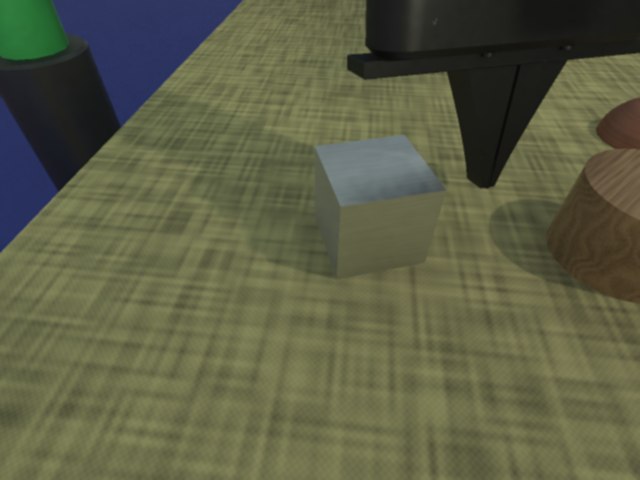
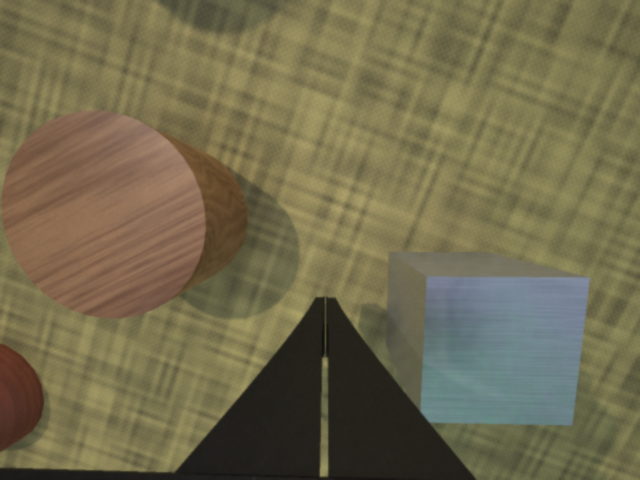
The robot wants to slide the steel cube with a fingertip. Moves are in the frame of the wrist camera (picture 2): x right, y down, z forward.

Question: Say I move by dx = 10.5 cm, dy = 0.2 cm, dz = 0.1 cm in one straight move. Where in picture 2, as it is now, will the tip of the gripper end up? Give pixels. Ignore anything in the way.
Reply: (615, 316)

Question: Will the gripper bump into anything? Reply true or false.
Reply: true

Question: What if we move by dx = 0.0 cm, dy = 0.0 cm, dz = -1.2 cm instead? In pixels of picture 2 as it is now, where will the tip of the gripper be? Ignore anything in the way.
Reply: (326, 322)
